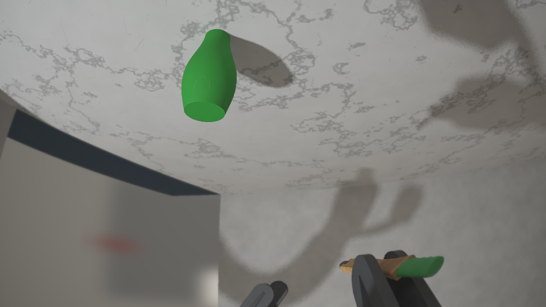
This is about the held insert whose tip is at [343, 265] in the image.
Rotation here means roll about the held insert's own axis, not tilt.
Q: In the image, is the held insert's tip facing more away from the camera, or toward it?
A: Away
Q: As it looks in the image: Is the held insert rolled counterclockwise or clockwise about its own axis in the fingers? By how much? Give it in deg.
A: 30° counterclockwise
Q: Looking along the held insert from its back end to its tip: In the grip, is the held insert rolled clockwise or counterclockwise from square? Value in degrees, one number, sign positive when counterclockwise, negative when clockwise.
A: +30
